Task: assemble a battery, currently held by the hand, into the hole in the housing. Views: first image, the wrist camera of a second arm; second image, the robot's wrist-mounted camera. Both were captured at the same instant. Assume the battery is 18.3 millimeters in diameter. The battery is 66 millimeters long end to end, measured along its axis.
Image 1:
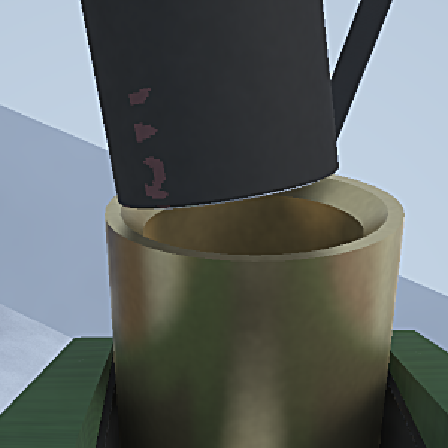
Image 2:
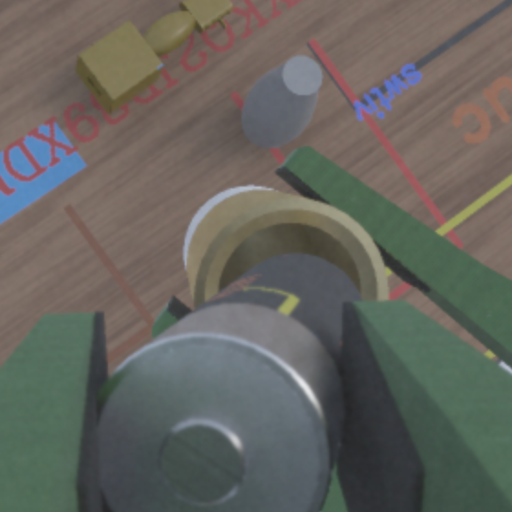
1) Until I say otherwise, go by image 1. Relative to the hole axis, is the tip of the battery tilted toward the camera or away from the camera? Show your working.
If it were straight, the battery would be seen about 73° from end-on
It's seen about 83° from end-on
Its tail end leans 83 - 73 = 10° away from the camera, so its tip points toward the camera
Answer: toward
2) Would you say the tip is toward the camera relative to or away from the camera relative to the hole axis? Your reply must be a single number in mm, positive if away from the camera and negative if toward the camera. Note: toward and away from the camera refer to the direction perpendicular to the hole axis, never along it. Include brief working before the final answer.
Tip at (228, 187), hole at (253, 207)
Gap along the axis ≈ 2.4 mm
Pushed straight in, it lands at (228, 216)
Its miss has a component of 8.9 px toward the camera
Scale that way ≈ 3.73 px/mm
Offset = 8.9 / 3.73 = 2.4 mm
Answer: -2.4
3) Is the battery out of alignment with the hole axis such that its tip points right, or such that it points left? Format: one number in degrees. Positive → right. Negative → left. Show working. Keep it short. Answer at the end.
Tip at (228, 187)
10 mm back along its center line: (209, 59)
If it were straight, that would be at (228, 59)
The difference has a component of 19.6 px left
At about 12.86 px/mm, that's 19.6 / 12.86 = 1.5 mm
Its tail end leans asin(1.5 / 10) = 9° that way, so its tip points right
Answer: 9
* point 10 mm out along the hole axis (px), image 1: (255, 86)
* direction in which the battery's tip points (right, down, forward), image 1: [0.16, 0.92, 0.35]
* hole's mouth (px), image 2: (291, 296)
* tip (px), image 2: (295, 323)
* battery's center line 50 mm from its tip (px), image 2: (236, 411)
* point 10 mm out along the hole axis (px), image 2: (300, 307)
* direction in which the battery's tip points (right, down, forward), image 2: [0.22, -0.20, 0.95]
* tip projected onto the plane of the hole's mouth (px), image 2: (293, 320)
